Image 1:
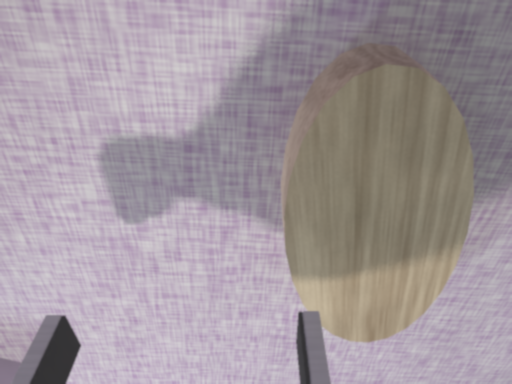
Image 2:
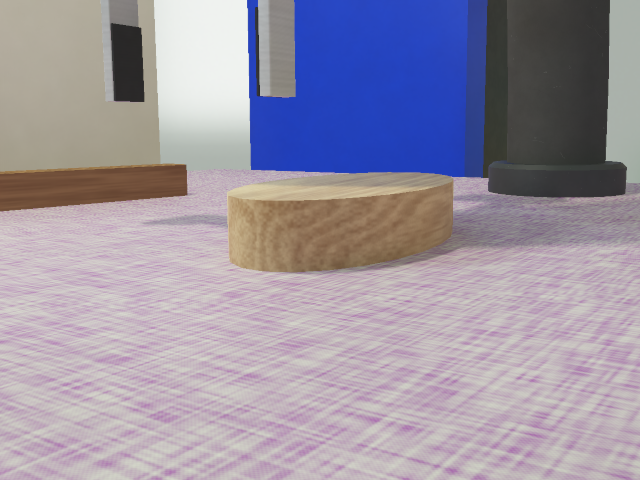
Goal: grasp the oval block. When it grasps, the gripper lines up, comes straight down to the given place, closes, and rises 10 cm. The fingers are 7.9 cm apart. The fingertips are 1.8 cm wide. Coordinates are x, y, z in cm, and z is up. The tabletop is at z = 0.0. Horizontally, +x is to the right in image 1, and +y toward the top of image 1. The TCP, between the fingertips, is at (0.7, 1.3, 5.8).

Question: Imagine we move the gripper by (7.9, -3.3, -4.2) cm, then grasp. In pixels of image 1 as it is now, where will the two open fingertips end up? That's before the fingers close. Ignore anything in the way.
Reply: (285, 294) and (445, 291)

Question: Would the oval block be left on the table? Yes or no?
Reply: No
